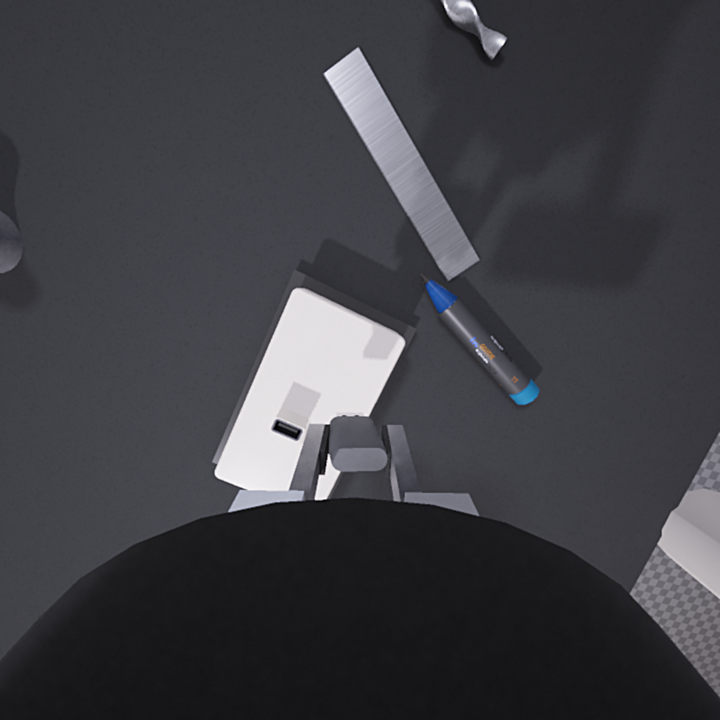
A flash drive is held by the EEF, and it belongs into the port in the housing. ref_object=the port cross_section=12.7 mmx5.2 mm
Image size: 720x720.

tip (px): [349, 417]
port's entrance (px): [287, 430]
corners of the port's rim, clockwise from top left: [276, 420], [301, 430], [297, 439], [272, 429]
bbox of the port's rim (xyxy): [272, 420, 301, 439]
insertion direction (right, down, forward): [-0.04, -0.21, 0.98]
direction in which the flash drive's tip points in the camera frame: [-0.09, -0.11, 0.99]
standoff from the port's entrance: 10 mm
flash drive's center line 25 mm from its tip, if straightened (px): [350, 441]
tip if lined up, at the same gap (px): [283, 439]
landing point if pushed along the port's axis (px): [349, 409]
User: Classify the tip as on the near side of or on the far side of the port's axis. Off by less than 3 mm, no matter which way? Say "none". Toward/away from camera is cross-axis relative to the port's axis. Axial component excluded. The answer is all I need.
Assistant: near side
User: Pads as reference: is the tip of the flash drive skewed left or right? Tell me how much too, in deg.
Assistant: 4.7° left
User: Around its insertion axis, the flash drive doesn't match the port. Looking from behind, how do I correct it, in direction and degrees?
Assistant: Clockwise by 24.5°
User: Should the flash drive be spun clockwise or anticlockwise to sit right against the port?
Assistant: clockwise
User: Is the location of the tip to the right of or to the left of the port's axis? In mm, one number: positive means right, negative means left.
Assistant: 27
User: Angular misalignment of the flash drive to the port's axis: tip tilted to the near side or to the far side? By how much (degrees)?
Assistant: 6.6° to the far side
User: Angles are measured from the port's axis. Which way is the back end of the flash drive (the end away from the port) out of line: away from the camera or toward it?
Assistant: Toward it
